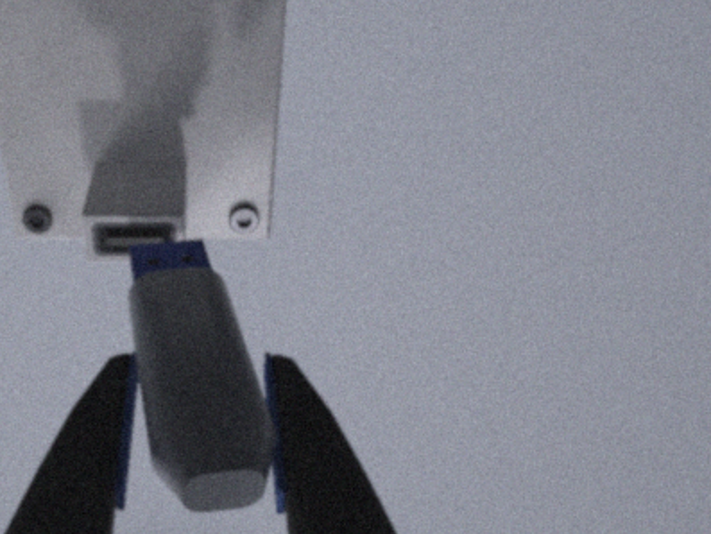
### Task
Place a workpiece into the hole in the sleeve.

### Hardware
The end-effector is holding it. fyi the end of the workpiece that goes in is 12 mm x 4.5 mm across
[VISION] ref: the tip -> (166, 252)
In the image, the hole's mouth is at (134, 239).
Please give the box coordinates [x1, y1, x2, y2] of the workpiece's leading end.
[128, 237, 203, 267]
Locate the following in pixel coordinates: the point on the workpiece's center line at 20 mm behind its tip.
(184, 328)
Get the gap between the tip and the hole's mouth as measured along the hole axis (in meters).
0.0052
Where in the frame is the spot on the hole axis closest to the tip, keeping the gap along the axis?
(131, 256)
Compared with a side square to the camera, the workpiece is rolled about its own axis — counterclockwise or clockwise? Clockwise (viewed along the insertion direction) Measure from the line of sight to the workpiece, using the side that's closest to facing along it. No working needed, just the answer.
Clockwise
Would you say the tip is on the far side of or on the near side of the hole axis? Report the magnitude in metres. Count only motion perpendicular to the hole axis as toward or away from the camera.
0.0014 m to the near side
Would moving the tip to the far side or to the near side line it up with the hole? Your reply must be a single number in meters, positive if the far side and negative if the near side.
0.0014
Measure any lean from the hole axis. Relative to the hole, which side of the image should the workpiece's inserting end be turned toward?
Right
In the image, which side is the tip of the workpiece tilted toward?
Left
